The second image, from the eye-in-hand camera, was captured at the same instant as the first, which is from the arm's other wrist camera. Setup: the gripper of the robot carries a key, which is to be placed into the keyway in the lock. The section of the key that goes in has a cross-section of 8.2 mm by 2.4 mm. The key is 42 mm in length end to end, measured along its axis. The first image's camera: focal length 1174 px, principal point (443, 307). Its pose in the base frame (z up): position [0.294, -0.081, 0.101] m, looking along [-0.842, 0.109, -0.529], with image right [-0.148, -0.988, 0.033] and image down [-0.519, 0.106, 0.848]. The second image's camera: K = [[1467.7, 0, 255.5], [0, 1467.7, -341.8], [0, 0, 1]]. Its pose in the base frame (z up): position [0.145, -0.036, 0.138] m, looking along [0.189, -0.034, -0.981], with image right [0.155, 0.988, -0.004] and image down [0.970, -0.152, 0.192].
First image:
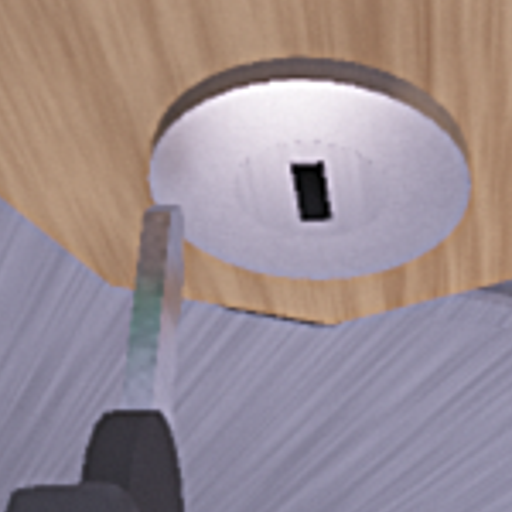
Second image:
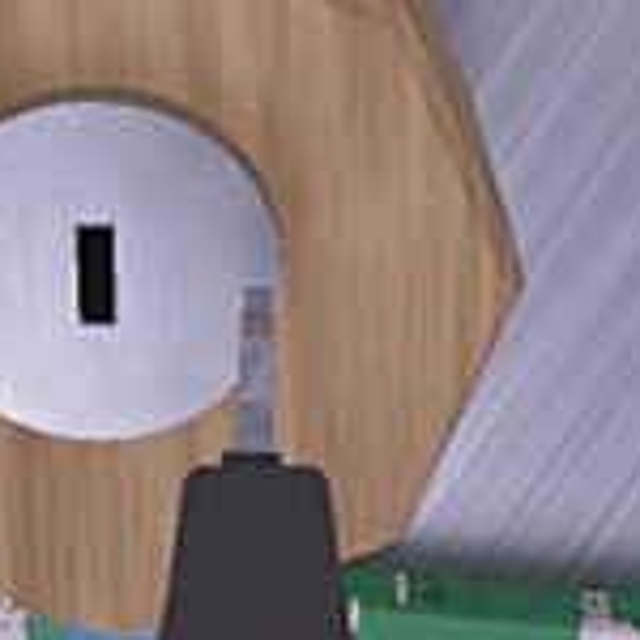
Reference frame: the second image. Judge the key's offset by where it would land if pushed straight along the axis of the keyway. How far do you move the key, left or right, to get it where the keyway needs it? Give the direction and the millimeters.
13 mm left
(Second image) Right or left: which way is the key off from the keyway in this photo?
It's off to the right.
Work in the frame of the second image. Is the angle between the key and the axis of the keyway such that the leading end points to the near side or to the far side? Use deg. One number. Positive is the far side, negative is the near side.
-1
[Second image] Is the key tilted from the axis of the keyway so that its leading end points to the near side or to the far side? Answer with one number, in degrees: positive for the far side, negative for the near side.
-1
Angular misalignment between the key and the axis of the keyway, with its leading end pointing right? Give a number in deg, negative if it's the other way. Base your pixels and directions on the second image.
1
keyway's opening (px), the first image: (311, 192)
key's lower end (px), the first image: (169, 212)
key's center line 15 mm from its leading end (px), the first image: (154, 357)
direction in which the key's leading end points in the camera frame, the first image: [-0.05, -0.84, 0.54]
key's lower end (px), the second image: (259, 300)
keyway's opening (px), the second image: (96, 274)
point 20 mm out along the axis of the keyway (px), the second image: (61, 462)
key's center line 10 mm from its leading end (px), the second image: (256, 392)
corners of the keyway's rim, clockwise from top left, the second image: (74, 223), (114, 222), (118, 325), (78, 326)
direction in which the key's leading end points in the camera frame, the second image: [0.02, -0.21, 0.98]
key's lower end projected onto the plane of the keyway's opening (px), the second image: (259, 281)
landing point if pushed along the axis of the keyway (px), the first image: (171, 191)
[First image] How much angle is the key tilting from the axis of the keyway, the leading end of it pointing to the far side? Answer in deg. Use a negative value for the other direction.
1
